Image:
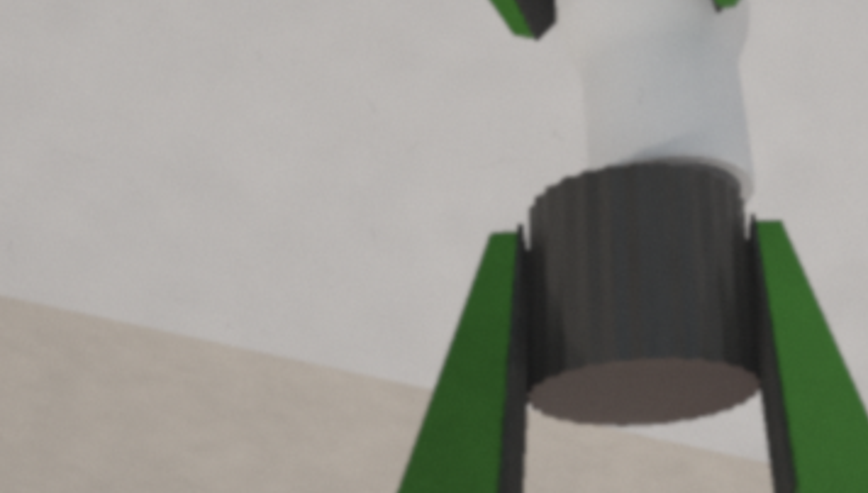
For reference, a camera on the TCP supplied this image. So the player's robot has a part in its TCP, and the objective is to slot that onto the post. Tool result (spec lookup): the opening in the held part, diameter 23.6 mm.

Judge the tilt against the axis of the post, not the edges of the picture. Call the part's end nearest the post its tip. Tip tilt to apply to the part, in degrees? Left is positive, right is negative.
+2°
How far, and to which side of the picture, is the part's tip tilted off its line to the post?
2° to the right
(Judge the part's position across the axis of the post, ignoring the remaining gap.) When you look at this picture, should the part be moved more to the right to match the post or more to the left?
right
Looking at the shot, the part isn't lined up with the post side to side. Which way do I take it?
Right
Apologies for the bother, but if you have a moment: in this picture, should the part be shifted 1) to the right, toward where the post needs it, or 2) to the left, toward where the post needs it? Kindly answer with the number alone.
1
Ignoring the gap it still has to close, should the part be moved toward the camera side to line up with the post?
No
